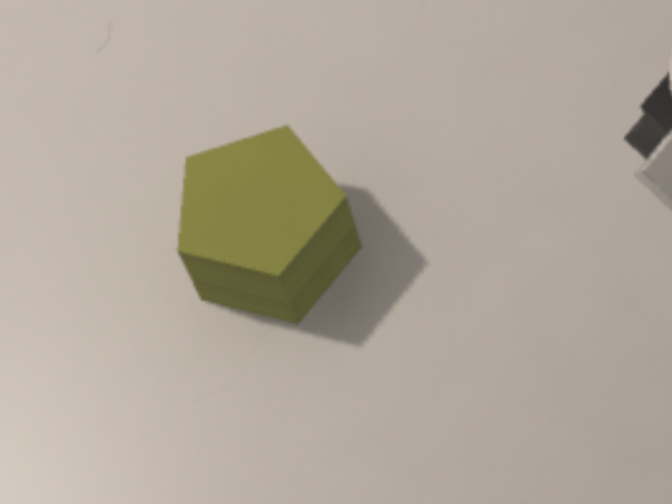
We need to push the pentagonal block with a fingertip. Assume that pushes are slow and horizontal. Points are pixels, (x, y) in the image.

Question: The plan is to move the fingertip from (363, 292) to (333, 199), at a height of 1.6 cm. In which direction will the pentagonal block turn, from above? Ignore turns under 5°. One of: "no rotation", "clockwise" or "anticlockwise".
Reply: anticlockwise
